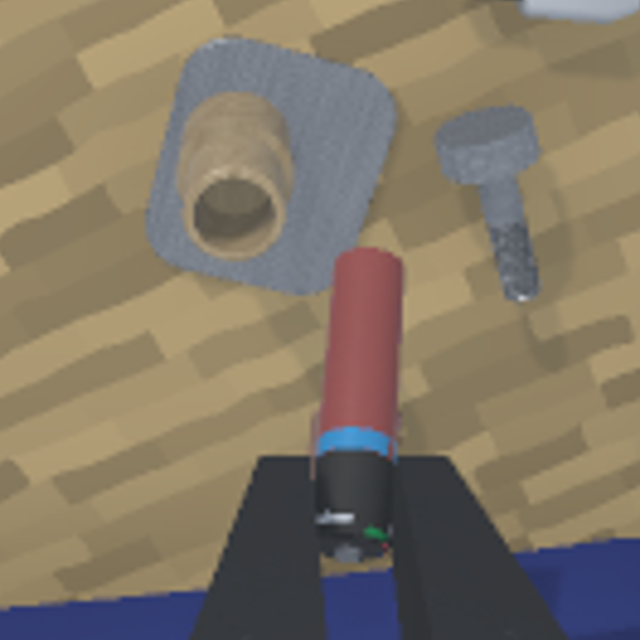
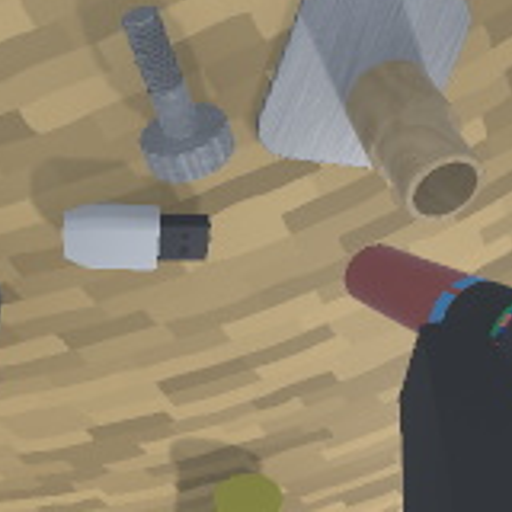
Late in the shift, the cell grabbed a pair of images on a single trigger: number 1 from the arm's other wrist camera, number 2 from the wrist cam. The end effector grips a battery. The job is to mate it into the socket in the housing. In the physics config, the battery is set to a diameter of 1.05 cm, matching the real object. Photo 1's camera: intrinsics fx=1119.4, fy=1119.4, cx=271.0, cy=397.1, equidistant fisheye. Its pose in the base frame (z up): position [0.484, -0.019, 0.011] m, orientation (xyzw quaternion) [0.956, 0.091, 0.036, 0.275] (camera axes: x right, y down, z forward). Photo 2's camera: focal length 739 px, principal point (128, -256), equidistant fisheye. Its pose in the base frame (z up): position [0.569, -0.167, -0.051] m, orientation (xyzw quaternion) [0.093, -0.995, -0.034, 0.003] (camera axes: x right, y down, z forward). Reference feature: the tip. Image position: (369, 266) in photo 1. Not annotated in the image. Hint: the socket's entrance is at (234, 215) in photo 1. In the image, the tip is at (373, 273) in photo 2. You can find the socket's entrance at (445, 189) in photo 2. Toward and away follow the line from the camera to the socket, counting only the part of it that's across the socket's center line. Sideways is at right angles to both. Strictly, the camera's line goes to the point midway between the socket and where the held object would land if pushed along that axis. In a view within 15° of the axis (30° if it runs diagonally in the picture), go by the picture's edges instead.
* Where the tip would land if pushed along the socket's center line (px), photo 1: (357, 215)
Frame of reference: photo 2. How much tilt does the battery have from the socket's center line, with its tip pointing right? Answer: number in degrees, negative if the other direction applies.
-19.8
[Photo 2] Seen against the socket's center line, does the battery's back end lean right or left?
Right
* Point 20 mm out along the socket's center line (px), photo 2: (486, 254)
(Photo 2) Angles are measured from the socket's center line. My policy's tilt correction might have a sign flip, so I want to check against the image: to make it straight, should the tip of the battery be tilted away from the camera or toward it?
The tip should be tilted toward the camera.
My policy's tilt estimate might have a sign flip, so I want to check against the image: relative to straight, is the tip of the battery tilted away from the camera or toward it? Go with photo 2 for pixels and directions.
The tip is tilted away from the camera.
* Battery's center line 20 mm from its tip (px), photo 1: (360, 385)
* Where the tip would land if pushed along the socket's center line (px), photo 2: (345, 205)
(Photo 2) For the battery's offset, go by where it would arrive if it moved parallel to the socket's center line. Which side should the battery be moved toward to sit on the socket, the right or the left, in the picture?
right
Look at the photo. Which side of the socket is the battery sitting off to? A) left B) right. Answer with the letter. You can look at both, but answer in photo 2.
A
